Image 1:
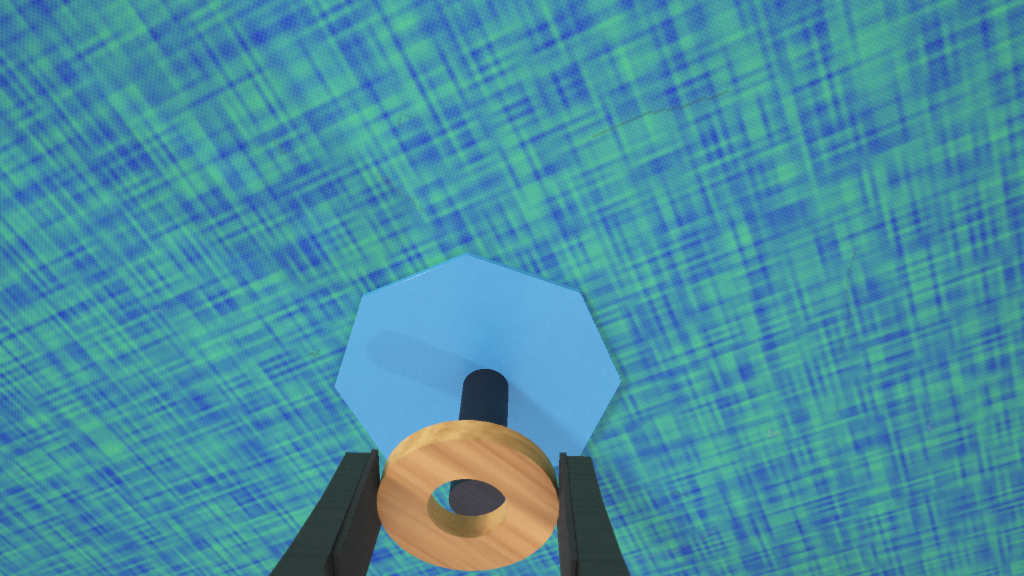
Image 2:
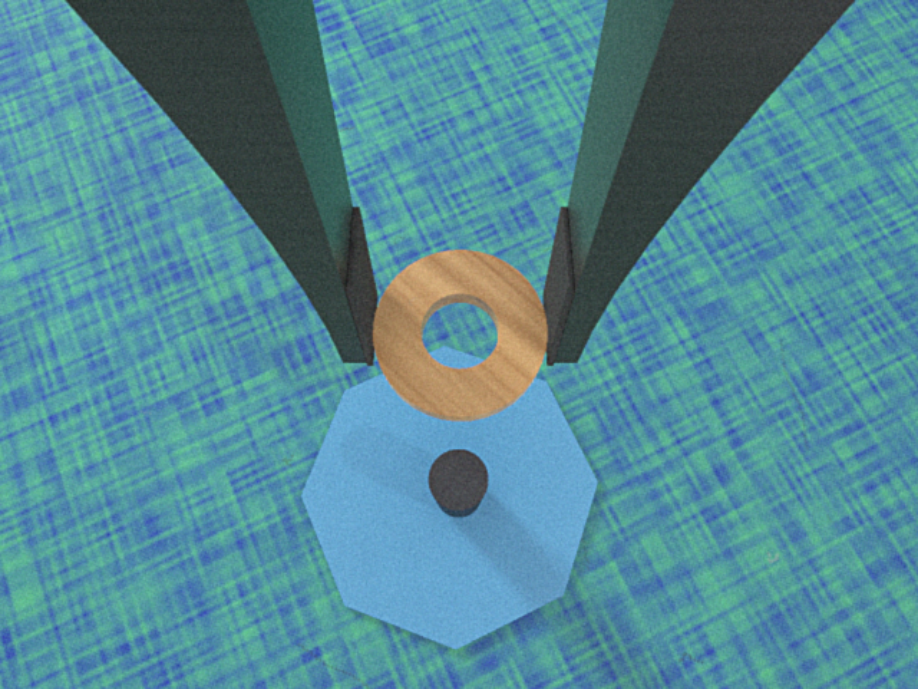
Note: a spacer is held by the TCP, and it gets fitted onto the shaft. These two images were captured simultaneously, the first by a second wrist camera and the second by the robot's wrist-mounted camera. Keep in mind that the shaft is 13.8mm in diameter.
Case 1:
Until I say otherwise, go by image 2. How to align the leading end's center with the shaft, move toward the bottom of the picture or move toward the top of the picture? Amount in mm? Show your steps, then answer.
Leading end at [460, 338], shaft at [458, 479]
Gap along the axis ≈ 22.3 mm
Pushed straight on, it lands at [460, 364]
Its miss has a component of 114.3 px toward the top of the picture
Scale that way ≈ 4.28 px/mm
Offset = 114.3 / 4.28 = 26.7 mm
So: 26.7 mm down
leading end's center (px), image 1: [469, 487]
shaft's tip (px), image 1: [476, 500]
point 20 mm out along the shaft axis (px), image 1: [471, 569]
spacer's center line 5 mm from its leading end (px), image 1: [468, 506]
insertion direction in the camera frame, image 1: [0.02, -0.49, 0.87]
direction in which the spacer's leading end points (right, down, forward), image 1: [0.02, -0.49, 0.87]
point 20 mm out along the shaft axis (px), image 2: [458, 470]
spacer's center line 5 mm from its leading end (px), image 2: [460, 331]
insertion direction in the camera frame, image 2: [0.00, 0.28, 0.96]
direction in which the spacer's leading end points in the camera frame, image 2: [0.00, 0.28, 0.96]
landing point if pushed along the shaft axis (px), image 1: [476, 414]
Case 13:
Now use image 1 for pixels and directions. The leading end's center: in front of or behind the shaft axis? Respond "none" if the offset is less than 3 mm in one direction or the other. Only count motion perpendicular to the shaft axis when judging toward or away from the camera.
in front
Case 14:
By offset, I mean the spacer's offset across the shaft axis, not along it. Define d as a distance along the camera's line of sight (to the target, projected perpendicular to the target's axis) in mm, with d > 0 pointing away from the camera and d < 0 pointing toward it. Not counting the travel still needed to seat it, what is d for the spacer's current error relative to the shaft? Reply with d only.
-26.7
